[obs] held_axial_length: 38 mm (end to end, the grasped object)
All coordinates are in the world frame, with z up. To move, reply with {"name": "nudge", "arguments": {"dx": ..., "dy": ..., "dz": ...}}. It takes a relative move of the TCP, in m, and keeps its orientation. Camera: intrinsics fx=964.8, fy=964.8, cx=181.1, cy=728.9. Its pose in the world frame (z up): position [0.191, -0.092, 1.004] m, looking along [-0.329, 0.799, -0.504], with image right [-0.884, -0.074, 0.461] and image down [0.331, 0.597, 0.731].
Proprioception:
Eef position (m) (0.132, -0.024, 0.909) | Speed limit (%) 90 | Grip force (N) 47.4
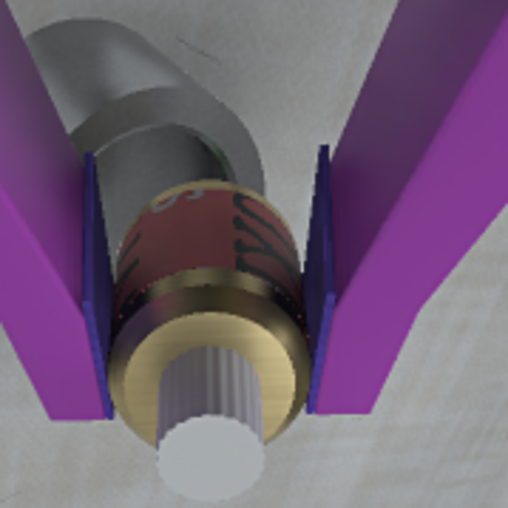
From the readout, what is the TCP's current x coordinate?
0.132 m
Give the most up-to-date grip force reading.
47.4 N
